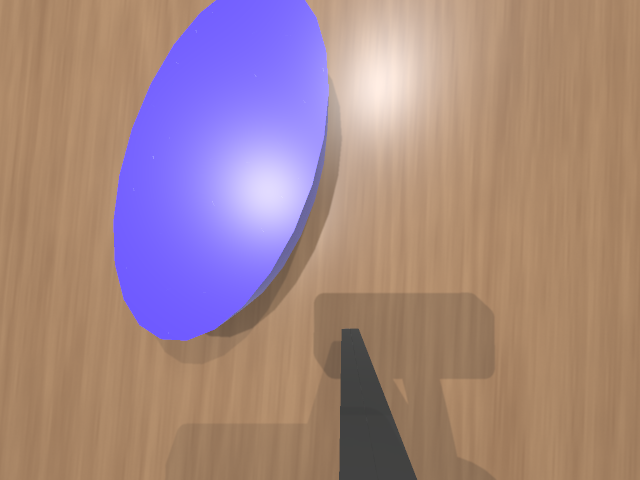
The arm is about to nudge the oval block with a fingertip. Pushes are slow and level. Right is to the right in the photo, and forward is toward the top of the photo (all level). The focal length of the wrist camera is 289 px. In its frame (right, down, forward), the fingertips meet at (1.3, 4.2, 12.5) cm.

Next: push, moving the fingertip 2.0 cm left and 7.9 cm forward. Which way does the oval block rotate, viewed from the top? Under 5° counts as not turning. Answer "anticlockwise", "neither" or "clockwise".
anticlockwise

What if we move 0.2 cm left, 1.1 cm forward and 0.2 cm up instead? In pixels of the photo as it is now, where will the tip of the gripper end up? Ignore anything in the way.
(346, 313)

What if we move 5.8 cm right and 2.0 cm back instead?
(487, 386)

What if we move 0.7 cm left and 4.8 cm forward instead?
(334, 225)

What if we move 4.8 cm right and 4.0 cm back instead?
(464, 433)

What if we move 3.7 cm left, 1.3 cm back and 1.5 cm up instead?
(256, 384)
